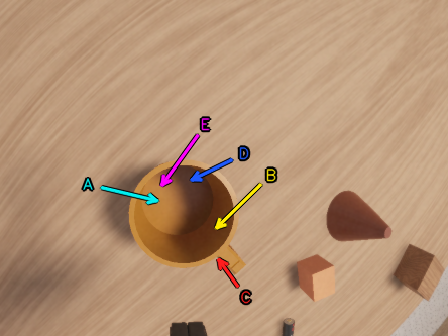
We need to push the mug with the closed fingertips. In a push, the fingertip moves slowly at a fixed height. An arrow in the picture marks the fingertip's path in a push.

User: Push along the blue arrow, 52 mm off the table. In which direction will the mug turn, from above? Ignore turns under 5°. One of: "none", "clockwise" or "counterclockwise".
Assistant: counterclockwise
